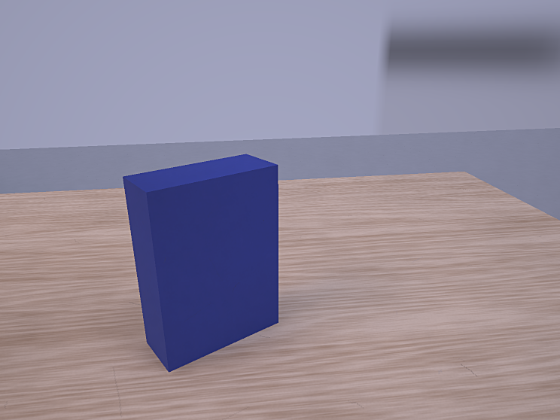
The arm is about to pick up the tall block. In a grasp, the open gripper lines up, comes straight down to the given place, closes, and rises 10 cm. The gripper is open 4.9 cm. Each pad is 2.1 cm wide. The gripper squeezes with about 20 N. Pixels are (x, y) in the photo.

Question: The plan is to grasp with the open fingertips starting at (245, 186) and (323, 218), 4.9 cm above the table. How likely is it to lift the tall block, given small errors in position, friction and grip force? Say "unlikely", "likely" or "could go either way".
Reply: could go either way
